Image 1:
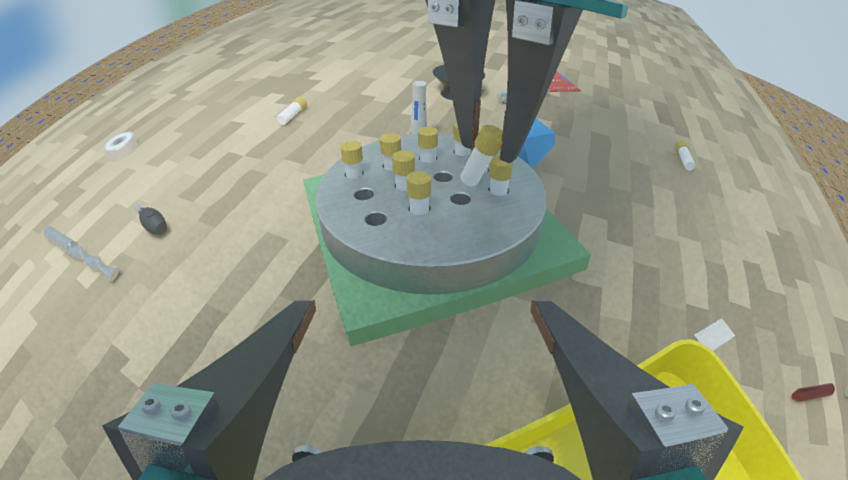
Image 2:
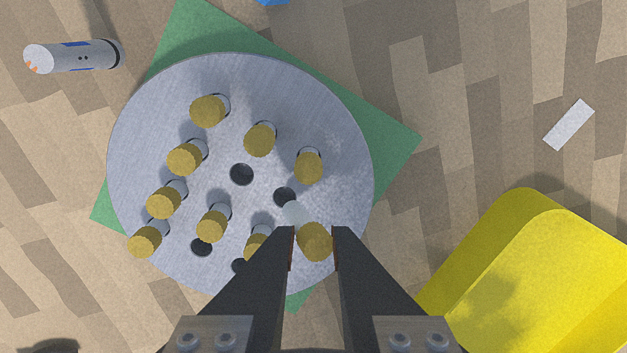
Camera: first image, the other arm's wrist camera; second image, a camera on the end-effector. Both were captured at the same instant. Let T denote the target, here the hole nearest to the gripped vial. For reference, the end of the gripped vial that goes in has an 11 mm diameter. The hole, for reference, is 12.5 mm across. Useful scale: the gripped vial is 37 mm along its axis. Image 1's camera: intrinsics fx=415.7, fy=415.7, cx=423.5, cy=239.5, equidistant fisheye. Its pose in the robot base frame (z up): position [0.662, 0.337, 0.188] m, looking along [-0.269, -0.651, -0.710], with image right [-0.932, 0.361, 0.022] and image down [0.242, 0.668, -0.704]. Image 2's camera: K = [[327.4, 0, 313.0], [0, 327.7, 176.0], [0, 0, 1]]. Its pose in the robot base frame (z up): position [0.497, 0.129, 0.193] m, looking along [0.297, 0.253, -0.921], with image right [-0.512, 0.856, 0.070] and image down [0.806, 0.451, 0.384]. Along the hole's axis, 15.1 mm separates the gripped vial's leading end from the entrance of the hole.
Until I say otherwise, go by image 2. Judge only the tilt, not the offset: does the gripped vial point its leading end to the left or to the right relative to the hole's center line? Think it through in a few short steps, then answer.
Leading end at [291, 209]
30 mm back along its center line: [313, 239]
If it were straight, that would be at [287, 240]
The difference has a component of 25.8 px to the right
At about 2.35 px/mm, that's 25.8 / 2.35 = 11.0 mm
Its rear end leans asin(11.0 / 30) = 22° that way, so its leading end points to the left
So: left
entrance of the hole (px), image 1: [460, 198]
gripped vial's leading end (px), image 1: [468, 179]
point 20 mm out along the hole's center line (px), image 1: [462, 169]
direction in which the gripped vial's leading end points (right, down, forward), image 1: [-0.27, 0.55, 0.79]
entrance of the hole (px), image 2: [284, 197]
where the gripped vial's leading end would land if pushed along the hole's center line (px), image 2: [293, 197]
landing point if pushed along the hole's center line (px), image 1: [467, 200]
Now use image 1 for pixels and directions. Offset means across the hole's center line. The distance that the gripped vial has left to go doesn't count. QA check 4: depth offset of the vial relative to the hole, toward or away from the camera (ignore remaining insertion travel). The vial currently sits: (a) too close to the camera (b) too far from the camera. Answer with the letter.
a
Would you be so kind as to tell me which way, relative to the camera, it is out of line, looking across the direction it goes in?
Toward the camera
